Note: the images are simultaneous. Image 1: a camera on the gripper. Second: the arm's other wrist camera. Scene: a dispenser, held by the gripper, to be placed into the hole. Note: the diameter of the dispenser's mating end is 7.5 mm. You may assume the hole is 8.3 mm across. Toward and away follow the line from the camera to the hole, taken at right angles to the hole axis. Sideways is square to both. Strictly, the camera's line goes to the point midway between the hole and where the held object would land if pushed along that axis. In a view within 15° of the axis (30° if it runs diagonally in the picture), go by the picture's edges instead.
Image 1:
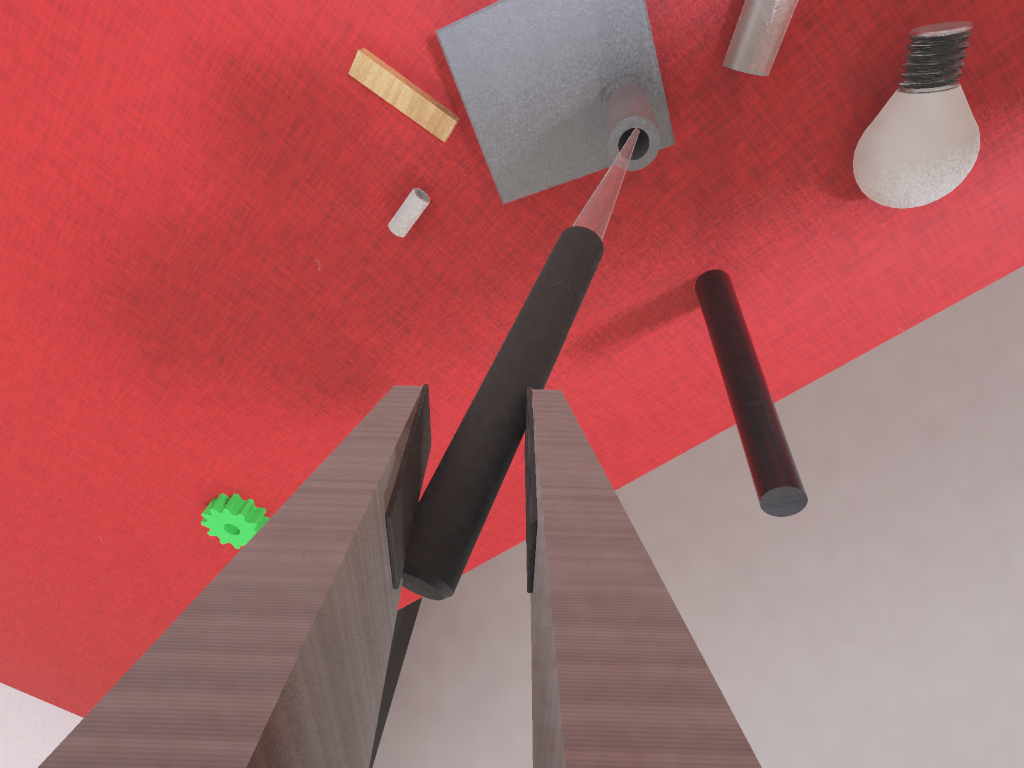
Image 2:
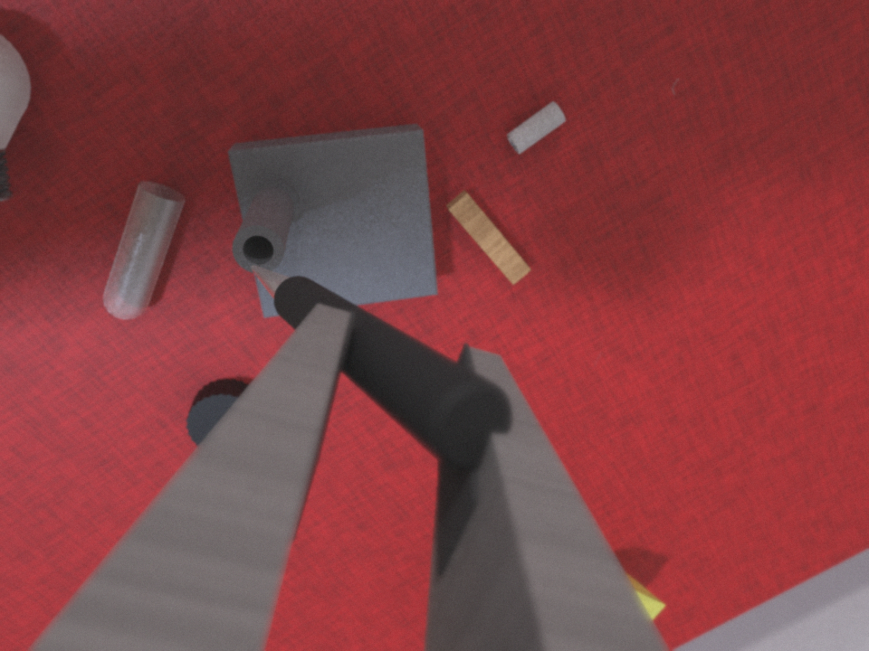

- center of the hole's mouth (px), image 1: [633, 144]
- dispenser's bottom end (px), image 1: [636, 130]
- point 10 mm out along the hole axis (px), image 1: [635, 154]
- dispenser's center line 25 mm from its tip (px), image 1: [612, 181]
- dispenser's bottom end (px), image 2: [253, 267]
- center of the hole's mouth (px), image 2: [258, 250]
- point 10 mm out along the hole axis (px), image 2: [254, 261]
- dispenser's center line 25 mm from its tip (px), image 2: [272, 281]
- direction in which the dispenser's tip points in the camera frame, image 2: [-0.43, -0.21, 0.88]
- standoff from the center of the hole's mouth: 3.5 mm
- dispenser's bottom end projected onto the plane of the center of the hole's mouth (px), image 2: [255, 263]
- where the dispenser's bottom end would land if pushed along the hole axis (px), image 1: [636, 127]
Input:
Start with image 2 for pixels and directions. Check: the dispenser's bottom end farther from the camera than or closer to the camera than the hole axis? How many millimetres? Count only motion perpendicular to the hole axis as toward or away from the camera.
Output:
4.1 mm farther
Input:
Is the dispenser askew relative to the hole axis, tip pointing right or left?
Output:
left
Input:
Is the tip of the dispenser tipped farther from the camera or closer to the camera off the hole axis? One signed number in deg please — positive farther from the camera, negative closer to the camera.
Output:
16.2
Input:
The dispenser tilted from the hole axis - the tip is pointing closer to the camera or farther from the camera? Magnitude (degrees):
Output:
16.2° farther
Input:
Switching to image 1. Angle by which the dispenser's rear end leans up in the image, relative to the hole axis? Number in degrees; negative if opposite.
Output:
-14.3
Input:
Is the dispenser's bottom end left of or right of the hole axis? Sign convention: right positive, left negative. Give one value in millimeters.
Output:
0.1
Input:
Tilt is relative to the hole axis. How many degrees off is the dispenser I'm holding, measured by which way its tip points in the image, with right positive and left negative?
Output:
13.5°
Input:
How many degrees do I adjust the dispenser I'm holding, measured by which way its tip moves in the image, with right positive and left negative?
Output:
-13.5°
